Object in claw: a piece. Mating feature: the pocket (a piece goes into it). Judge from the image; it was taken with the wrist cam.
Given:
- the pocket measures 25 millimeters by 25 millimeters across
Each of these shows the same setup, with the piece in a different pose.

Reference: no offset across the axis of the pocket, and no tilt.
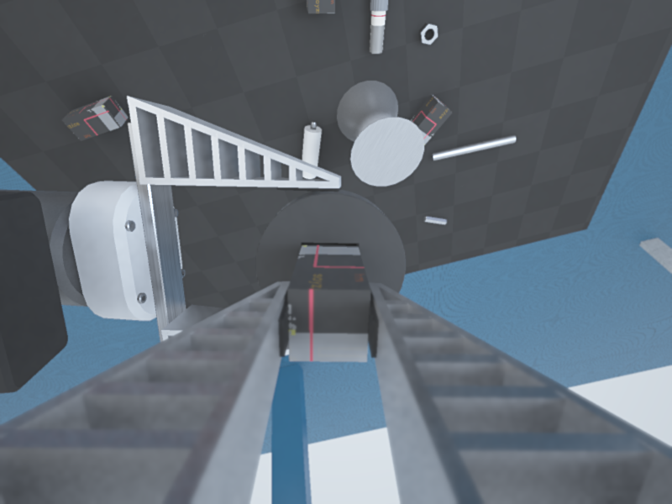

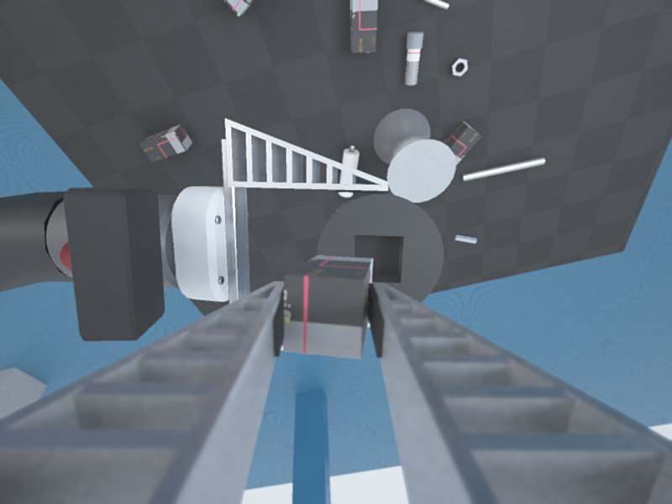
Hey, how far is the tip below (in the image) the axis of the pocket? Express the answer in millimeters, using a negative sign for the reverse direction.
4

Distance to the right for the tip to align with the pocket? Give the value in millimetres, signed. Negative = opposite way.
16

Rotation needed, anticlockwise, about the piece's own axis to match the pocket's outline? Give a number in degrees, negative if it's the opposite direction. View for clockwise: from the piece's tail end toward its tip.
0

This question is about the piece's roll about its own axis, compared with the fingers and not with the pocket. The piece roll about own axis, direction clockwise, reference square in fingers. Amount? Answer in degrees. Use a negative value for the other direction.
1

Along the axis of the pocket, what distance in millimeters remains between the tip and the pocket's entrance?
Hard to tell when looking along the axis: probably 20 to 38 mm. A look from the side would settle it.

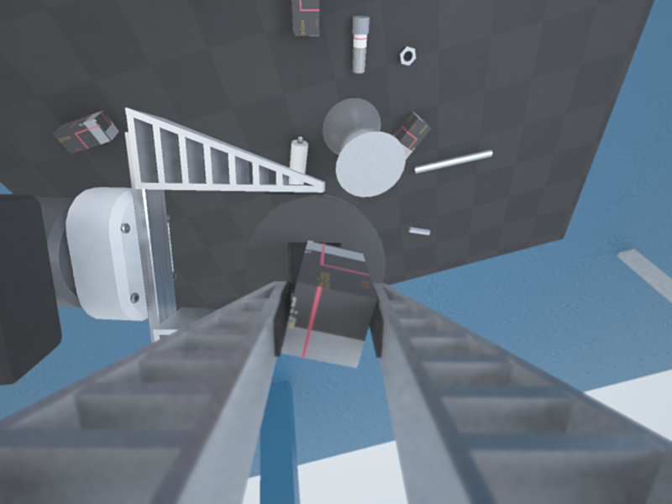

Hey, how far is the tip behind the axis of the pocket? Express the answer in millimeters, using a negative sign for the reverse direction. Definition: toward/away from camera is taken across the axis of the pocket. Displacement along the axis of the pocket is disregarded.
-2

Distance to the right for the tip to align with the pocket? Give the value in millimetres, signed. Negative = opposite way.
-7

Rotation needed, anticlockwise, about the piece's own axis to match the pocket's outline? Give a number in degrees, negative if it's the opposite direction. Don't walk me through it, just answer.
12

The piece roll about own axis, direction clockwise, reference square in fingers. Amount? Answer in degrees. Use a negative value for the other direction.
12
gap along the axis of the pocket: 12 mm

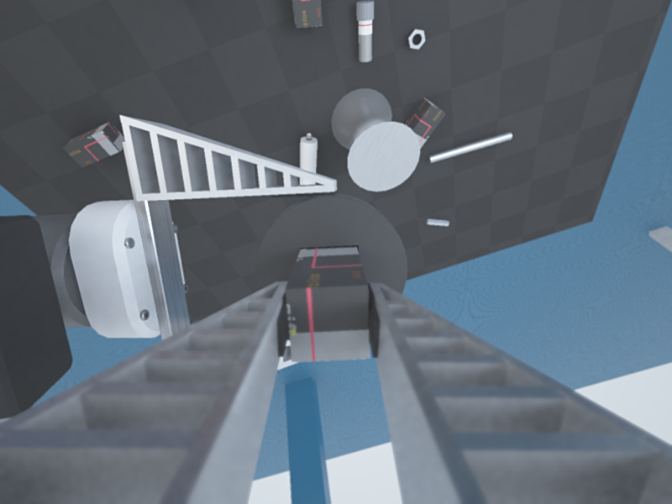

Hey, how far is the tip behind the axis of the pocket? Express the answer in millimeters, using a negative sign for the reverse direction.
0

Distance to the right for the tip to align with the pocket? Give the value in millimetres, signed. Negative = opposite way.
0

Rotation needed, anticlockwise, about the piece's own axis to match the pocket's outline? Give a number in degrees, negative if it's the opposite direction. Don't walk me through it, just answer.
0

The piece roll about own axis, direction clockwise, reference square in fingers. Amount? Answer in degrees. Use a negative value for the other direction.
-4
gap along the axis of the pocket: 0 mm
